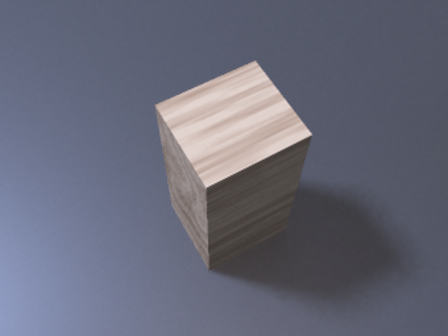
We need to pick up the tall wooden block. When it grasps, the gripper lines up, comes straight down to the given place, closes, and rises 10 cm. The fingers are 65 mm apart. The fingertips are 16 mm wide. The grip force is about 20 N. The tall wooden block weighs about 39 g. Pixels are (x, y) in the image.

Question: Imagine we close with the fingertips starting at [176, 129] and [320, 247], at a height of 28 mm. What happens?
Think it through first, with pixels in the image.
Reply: Way in: clear.
The fingers overlap it by 38 mm from their tips.
Width at the pads: 34 mm
Once gripped, the pads press on it about 5° from head-on.
Weight: about 39 g
Center of mass: [229, 176], 3 mm horizontally from the middle of where it's gripped
The pads can hold that.
Answer: It's held firmly, and lifts cleanly.
